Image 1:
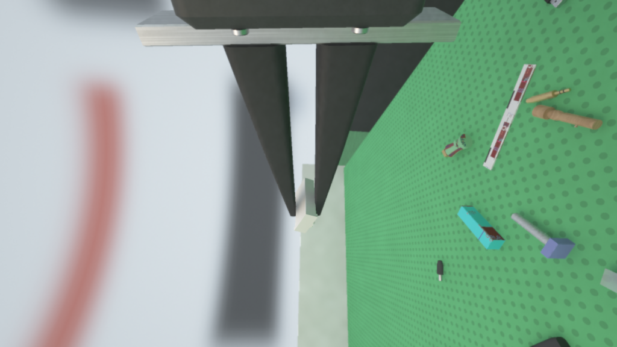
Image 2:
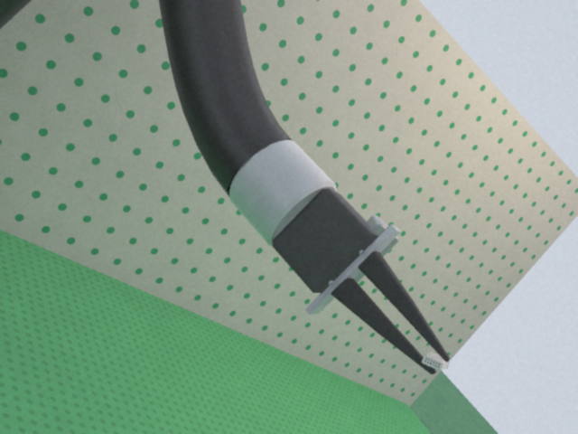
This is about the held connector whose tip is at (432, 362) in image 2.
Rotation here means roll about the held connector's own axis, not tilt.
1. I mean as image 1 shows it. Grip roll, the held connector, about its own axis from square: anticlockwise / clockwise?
Clockwise
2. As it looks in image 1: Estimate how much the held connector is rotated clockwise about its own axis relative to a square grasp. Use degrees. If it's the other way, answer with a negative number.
24.8
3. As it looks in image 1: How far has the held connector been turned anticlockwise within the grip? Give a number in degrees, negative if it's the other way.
-24.8
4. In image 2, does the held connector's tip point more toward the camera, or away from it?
Toward
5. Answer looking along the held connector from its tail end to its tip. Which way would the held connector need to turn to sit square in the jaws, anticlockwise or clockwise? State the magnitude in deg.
24.8° anticlockwise
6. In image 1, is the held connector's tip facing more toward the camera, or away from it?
Away
